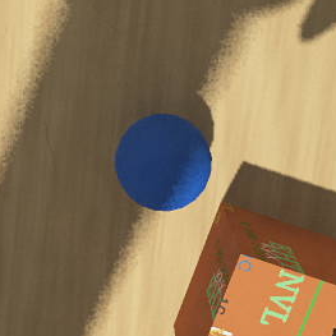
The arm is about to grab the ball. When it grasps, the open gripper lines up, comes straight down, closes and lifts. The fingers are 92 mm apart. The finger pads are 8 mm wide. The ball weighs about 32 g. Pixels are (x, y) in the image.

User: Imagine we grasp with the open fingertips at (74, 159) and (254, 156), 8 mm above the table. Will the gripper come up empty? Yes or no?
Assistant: No
